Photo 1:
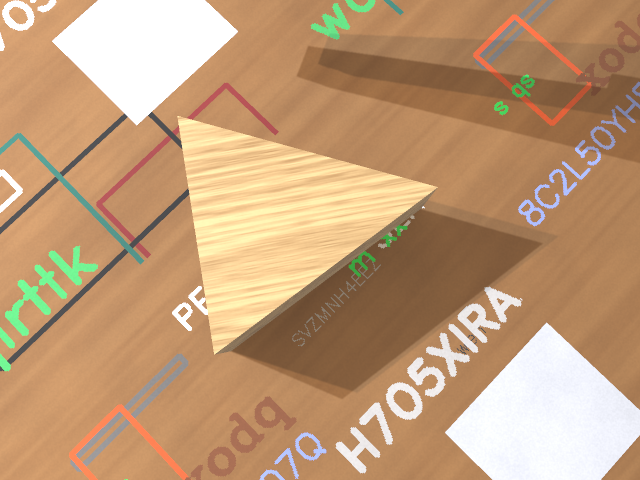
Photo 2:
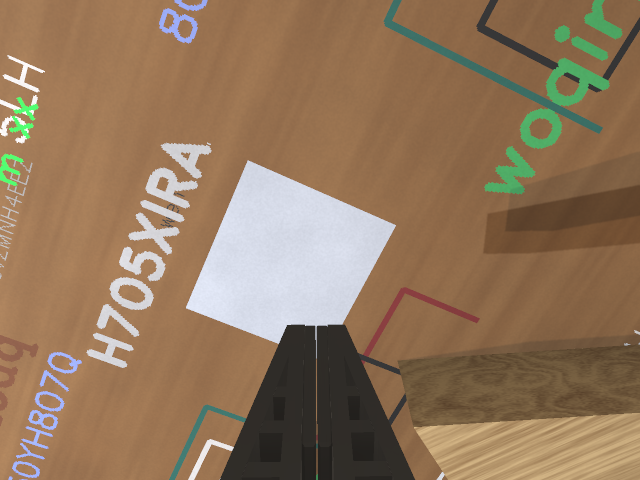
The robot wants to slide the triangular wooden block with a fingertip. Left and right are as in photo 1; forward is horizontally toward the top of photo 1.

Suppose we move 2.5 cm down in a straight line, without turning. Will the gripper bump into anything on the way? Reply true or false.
false
